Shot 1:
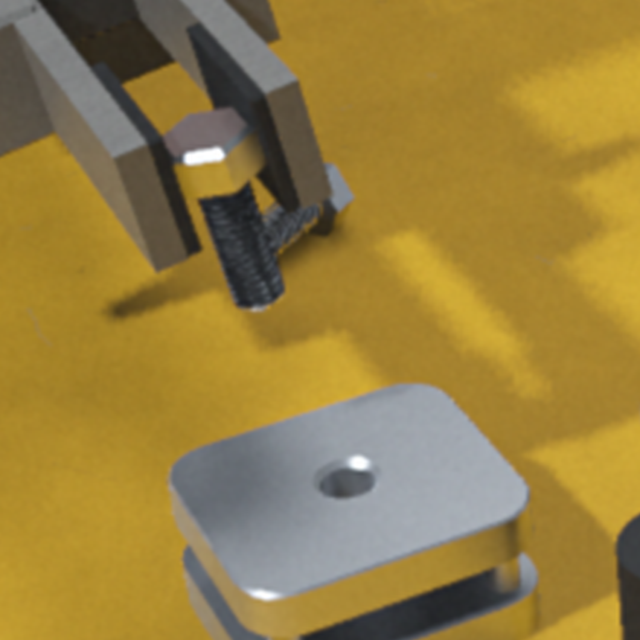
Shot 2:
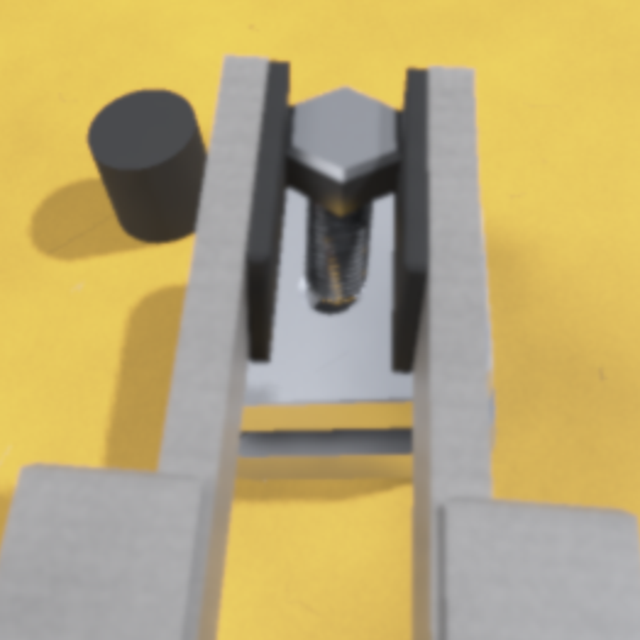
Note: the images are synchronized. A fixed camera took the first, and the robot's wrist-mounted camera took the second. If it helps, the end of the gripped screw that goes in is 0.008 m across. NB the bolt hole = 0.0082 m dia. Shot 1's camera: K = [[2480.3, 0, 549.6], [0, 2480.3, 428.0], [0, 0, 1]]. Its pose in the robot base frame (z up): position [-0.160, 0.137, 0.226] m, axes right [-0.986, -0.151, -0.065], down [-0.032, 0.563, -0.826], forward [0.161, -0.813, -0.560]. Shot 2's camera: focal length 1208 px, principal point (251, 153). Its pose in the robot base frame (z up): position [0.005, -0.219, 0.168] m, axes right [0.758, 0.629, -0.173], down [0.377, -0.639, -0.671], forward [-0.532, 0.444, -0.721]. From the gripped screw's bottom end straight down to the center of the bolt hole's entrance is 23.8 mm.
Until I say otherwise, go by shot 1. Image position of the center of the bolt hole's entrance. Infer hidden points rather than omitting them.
(347, 478)
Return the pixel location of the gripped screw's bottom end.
(260, 296)
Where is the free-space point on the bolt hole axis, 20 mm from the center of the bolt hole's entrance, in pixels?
(331, 361)
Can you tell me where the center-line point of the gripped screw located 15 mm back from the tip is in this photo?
(230, 209)
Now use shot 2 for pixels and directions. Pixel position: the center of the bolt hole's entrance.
(331, 288)
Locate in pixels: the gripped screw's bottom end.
(335, 278)
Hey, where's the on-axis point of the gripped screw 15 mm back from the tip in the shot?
(340, 202)
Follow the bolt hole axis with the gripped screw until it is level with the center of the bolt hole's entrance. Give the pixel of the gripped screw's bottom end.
(356, 379)
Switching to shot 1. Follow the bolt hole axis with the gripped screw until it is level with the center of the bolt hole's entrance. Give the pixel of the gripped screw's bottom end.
(281, 433)
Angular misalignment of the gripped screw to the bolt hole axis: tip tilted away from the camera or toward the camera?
away
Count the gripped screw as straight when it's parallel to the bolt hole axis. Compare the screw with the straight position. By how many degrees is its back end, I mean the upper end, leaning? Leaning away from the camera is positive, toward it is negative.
-2.5°
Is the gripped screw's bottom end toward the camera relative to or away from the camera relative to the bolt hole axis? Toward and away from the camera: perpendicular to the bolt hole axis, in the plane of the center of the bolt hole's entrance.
away
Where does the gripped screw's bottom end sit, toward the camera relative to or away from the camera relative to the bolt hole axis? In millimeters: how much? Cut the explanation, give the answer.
14 mm away
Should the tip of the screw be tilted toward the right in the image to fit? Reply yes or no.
no
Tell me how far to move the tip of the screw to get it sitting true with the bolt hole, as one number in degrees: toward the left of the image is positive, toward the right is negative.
8.7°
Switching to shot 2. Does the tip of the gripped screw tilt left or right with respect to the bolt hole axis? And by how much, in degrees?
8.8° left
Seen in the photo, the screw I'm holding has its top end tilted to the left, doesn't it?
No
